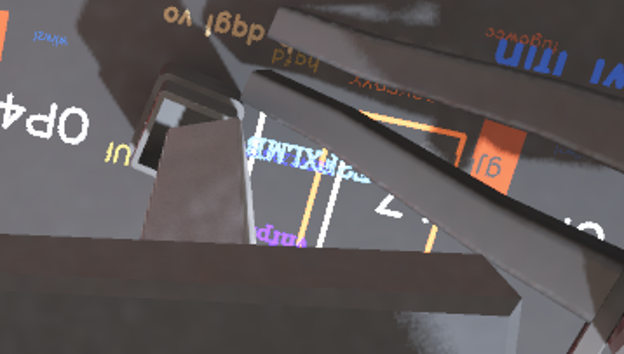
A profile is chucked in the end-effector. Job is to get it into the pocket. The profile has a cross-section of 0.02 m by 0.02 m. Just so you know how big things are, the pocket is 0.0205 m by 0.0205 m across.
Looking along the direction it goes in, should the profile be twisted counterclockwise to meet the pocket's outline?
No.

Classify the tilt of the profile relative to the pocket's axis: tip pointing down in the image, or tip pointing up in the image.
Up

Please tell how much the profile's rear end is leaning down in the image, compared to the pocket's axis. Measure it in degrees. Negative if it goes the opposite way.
2

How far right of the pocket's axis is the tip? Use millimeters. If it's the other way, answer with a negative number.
7

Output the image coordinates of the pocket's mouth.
[183, 144]

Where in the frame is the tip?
[208, 158]

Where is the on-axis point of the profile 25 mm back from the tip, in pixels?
[207, 184]

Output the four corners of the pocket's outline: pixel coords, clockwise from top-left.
[164, 98], [231, 125], [202, 190], [137, 162]

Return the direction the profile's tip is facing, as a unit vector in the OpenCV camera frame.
[0.16, -0.28, 0.95]

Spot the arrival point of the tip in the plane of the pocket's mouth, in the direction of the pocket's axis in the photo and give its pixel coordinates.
[209, 146]

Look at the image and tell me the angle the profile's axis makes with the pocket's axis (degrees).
2
